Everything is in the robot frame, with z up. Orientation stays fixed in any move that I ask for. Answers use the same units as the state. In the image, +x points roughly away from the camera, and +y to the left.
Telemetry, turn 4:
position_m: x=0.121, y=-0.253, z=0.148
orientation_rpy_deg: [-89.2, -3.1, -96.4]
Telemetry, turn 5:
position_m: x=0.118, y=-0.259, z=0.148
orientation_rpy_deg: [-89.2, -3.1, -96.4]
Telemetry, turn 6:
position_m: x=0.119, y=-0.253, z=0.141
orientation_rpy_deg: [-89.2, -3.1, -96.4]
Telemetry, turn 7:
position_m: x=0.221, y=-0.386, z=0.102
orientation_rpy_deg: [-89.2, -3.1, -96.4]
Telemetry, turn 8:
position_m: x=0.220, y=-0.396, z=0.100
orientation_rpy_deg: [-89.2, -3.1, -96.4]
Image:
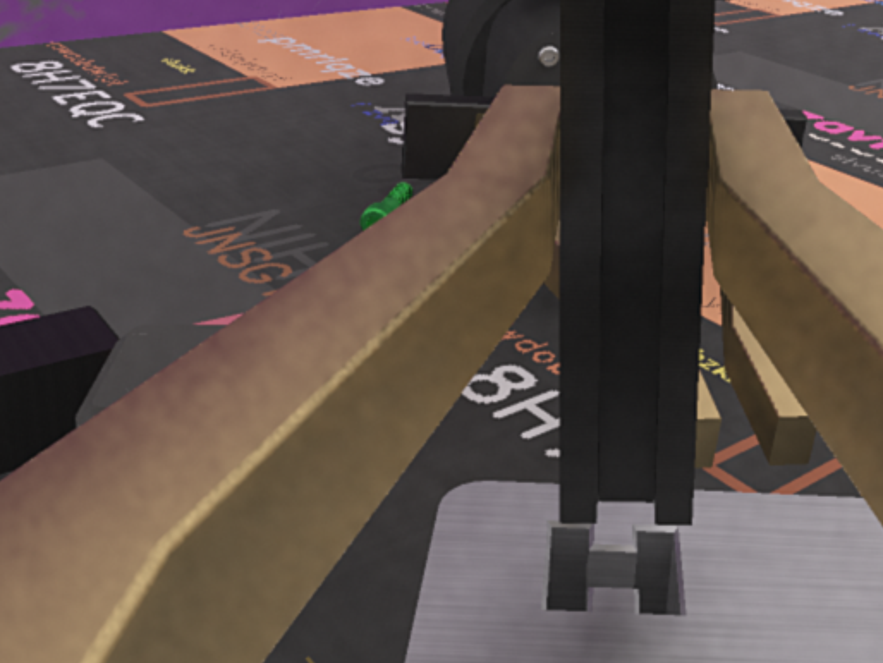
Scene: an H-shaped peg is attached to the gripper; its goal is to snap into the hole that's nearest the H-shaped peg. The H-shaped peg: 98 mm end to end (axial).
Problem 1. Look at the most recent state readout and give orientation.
[-89.2, -3.1, -96.4]
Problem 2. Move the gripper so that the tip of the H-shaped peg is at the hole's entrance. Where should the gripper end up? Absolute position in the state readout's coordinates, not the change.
x=0.219, y=-0.395, z=0.090
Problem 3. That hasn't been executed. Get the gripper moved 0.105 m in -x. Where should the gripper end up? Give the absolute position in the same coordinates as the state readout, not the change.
x=0.115, y=-0.396, z=0.100
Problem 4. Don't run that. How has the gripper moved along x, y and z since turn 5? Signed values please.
x=0.102, y=-0.137, z=-0.048
